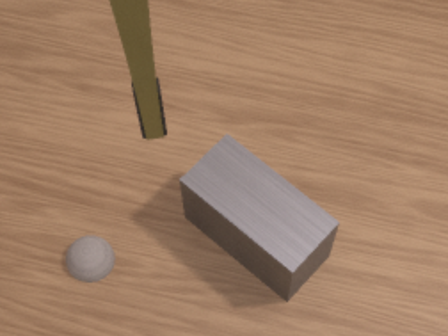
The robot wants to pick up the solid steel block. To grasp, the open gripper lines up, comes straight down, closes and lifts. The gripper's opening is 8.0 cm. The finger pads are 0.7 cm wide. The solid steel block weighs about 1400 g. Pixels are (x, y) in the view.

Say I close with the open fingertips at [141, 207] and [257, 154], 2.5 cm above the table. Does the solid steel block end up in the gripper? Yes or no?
No
